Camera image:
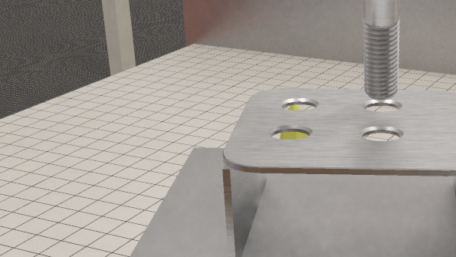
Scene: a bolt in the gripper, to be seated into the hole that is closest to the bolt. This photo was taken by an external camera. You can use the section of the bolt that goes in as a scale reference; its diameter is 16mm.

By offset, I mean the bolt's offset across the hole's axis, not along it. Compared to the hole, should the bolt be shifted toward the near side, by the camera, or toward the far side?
Toward the far side, 2.9 mm.

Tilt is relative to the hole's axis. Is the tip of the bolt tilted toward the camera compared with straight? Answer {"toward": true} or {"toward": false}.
{"toward": false}

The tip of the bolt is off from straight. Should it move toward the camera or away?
toward

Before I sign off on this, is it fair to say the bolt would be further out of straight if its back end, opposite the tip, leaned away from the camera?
No
